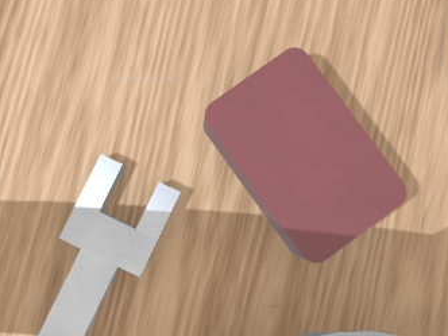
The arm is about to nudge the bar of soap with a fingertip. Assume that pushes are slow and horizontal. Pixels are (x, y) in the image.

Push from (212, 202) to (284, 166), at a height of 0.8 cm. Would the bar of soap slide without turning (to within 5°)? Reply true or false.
true
